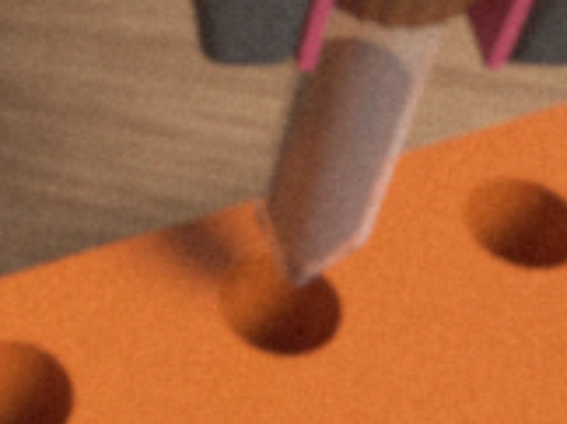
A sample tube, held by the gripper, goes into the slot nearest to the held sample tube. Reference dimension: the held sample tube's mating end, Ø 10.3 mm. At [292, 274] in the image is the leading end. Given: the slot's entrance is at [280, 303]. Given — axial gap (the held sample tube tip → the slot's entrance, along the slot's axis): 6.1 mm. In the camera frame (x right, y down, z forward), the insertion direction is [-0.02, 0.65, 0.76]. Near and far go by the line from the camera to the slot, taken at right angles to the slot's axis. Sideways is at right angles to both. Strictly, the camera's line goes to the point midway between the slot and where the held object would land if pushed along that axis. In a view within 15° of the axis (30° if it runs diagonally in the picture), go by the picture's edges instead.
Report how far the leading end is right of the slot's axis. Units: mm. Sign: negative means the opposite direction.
0.3

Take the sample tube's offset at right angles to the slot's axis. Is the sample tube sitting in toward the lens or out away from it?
in

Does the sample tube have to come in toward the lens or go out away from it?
out

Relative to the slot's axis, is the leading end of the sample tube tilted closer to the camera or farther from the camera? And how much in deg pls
0 degrees

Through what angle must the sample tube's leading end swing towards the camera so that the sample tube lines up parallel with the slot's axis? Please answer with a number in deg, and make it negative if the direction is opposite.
0

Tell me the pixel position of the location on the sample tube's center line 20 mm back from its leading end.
[337, 134]

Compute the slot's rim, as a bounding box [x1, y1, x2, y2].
[217, 253, 342, 357]

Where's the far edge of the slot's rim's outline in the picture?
[294, 257]

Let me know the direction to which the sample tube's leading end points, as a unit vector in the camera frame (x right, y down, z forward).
[-0.02, 0.65, 0.76]

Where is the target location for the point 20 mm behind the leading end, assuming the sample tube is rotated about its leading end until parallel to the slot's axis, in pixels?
[337, 134]

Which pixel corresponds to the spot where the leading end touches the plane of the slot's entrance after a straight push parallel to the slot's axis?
[281, 310]
